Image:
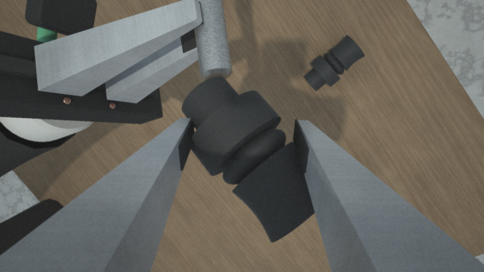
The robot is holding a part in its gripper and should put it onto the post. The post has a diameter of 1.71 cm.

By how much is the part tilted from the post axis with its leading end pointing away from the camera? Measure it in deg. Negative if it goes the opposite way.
12.2
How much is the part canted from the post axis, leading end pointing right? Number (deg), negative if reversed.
-29.8
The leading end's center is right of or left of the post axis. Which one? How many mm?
left, 8.1 mm
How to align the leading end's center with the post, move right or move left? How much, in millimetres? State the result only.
right, 8.1 mm
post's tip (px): (217, 77)
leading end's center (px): (204, 95)
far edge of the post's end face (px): (217, 81)
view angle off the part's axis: 66.3°
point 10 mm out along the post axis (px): (219, 96)
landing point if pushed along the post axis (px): (201, 79)
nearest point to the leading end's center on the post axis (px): (219, 93)
